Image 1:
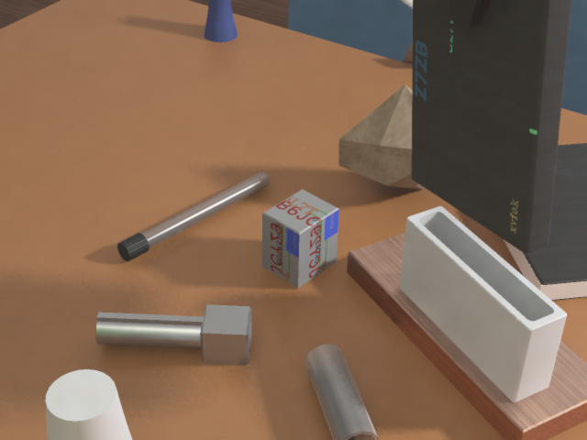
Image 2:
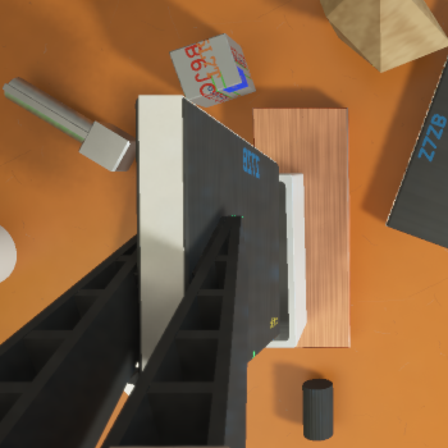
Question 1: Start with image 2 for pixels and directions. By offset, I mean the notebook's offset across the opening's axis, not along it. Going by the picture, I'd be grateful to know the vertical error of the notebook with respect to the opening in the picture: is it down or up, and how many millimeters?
Up, 8.8 mm

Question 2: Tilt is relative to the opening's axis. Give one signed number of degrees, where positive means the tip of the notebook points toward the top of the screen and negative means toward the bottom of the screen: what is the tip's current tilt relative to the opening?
-7
